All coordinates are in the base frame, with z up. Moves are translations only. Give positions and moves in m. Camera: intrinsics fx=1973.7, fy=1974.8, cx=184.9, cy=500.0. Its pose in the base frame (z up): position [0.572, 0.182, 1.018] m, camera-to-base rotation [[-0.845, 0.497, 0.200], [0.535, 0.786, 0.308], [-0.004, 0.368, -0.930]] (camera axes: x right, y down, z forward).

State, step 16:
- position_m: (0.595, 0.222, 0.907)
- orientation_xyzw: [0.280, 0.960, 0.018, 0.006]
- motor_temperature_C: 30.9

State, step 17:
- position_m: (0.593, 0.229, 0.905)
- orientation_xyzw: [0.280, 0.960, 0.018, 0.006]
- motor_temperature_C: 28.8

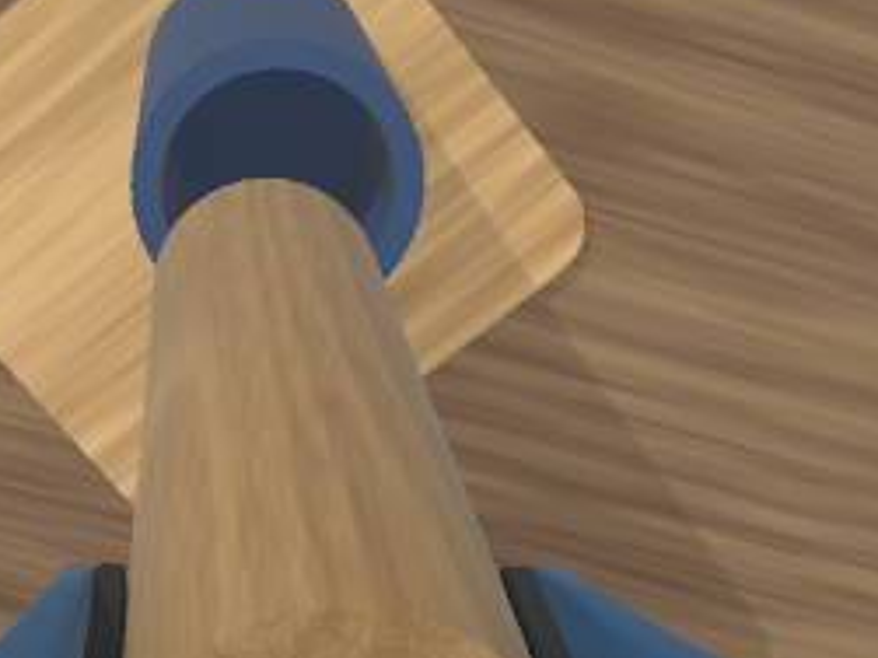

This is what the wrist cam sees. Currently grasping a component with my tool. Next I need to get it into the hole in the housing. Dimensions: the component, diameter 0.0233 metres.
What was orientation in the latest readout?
[0.280, 0.960, 0.018, 0.006]

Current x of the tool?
0.593 m

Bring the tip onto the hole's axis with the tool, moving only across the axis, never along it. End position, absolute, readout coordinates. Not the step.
(0.587, 0.222, 0.905)
